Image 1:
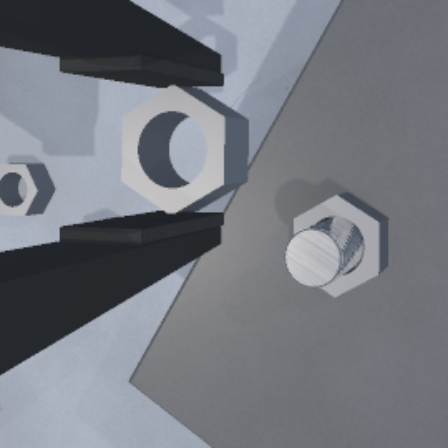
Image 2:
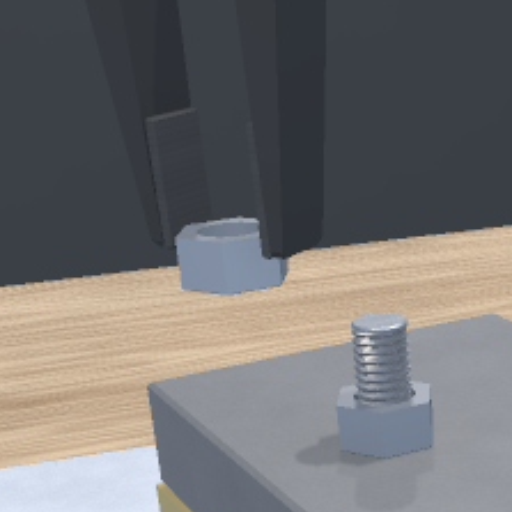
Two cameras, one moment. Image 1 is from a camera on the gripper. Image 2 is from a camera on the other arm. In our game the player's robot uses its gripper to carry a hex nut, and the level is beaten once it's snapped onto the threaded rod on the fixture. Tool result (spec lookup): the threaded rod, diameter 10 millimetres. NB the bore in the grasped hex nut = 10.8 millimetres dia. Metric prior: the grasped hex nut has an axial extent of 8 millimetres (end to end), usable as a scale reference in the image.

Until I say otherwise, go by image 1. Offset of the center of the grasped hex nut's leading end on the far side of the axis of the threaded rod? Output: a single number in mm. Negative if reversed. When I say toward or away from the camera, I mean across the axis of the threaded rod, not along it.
10.9
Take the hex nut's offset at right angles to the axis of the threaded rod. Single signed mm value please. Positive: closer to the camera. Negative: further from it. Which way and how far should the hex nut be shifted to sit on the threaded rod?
10.9
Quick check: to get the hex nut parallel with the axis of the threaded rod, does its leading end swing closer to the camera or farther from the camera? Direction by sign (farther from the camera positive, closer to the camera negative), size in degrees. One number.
0
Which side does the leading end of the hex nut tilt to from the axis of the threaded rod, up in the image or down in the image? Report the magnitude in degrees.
0 degrees
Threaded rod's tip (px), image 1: (312, 258)
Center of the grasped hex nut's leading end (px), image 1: (200, 149)
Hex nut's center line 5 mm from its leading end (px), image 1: (184, 149)
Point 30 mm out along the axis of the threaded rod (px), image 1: (231, 300)
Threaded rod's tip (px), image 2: (379, 320)
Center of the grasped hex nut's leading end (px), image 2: (236, 281)
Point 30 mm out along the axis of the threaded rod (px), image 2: (365, 139)
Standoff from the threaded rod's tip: 8.9 mm
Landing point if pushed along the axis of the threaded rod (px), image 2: (242, 333)
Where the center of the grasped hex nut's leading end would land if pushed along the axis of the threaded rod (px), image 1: (226, 149)
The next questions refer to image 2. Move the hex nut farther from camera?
Yes
